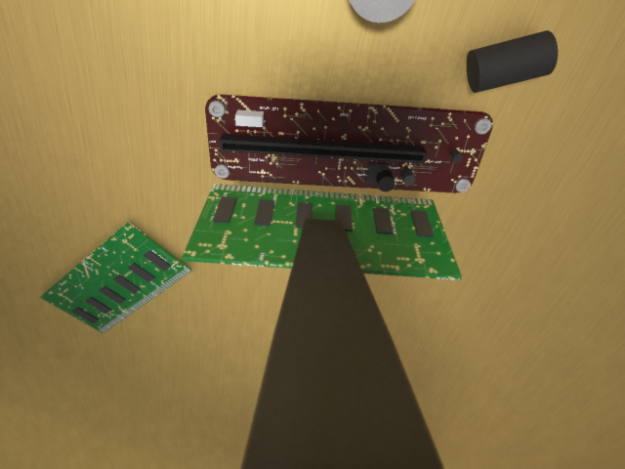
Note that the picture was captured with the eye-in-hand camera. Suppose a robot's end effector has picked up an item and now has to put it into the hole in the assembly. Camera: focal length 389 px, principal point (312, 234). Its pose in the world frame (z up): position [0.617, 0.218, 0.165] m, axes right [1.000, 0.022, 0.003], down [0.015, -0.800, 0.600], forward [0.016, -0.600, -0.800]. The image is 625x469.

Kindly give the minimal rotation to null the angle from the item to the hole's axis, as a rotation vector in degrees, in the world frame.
[-2, 2, 0]

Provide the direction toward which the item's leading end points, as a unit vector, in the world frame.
[0.03, 0.03, -1.00]

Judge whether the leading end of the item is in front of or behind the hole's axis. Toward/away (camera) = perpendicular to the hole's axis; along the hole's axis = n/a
behind

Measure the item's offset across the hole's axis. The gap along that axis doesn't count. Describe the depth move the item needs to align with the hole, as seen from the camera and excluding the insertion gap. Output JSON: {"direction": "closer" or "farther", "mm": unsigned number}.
{"direction": "closer", "mm": 6.1}

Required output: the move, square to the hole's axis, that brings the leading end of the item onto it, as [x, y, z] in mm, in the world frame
[0.5, 6.2, 0.0]
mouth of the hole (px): (323, 152)
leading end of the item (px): (323, 193)
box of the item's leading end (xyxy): [218, 183, 427, 202]
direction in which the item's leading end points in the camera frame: [0.03, -0.63, 0.78]
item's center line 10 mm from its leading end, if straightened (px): (324, 207)
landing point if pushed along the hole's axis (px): (322, 165)
